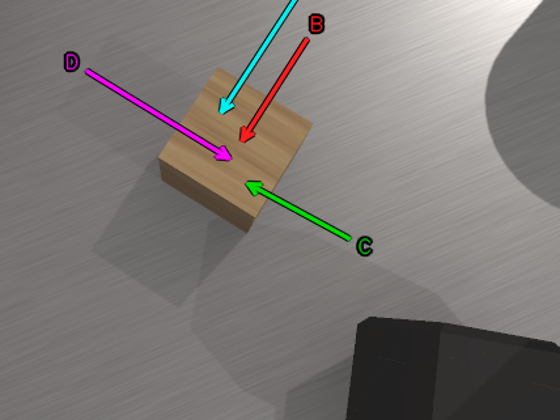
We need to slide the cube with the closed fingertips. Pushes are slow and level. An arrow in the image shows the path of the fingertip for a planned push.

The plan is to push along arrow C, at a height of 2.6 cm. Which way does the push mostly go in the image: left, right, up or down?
left

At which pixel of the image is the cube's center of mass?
(233, 153)

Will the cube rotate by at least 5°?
Yes
